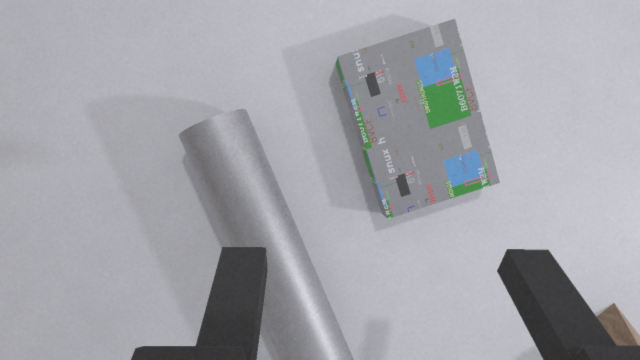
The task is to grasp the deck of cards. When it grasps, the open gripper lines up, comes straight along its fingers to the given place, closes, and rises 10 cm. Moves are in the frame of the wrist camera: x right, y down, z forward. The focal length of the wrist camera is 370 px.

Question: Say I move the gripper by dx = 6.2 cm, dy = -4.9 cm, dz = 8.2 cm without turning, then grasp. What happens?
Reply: The fingers miss it, and close on air.
